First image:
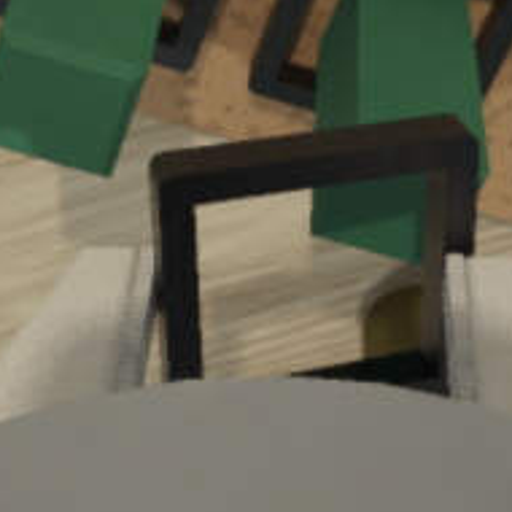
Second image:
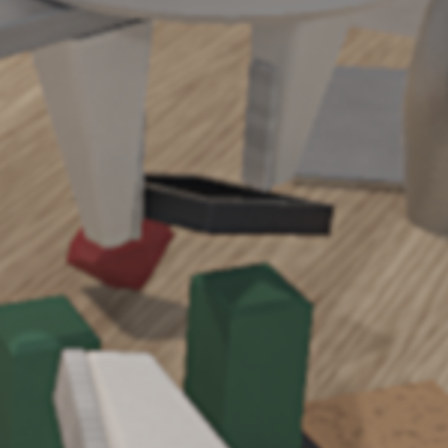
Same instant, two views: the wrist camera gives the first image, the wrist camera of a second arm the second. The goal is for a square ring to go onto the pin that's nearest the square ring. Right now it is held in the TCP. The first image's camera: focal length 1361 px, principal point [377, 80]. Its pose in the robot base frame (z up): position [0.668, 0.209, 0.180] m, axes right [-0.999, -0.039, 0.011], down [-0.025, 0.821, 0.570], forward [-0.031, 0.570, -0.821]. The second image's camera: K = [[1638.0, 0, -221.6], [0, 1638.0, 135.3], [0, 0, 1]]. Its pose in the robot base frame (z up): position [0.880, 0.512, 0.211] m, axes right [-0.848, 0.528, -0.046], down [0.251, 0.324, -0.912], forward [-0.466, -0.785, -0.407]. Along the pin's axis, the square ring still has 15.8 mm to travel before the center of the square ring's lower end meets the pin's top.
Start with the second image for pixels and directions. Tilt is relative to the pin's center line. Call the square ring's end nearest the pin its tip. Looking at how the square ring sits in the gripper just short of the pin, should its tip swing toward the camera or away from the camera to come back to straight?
Its tip should swing 20.0° away from the camera.
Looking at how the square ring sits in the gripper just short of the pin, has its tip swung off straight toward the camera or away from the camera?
Its tip has swung 20.0° toward the camera.
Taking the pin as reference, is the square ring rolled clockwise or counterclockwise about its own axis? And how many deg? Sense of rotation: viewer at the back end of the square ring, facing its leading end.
counterclockwise, 18.5 deg
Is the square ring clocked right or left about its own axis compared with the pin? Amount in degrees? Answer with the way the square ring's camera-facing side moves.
right, 18.5 deg
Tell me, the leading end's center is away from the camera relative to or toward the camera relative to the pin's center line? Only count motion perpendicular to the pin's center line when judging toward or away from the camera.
toward
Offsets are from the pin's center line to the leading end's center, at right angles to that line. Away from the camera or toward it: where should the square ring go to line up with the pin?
Away from it
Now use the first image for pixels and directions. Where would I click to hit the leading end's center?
[309, 268]
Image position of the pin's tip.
[398, 211]
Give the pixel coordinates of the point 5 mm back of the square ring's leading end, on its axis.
[322, 292]
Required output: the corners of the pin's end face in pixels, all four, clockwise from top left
[364, 151], [475, 184], [430, 267], [323, 237]
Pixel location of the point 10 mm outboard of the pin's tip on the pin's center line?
[400, 266]
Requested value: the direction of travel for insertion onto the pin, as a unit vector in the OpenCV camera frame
[-0.01, -0.57, 0.82]
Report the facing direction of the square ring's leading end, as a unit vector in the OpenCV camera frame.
[-0.32, -0.40, 0.86]
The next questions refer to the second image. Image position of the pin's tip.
[251, 283]
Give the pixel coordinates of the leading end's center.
[199, 218]
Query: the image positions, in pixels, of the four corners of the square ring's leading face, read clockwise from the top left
[68, 199], [195, 203], [334, 237], [203, 235]
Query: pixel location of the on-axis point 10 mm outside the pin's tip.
[255, 238]
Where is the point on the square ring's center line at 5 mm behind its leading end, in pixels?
[203, 192]
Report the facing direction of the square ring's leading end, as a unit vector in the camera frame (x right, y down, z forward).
[-0.12, 0.99, 0.10]
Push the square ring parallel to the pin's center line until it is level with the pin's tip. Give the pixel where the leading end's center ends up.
[194, 290]
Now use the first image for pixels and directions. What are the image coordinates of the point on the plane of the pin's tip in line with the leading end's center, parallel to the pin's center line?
[313, 181]
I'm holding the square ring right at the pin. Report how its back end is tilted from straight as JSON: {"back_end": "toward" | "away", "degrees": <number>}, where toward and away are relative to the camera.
{"back_end": "toward", "degrees": 10.2}
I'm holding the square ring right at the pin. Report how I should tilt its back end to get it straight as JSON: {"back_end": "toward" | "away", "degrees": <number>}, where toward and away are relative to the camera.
{"back_end": "away", "degrees": 10.2}
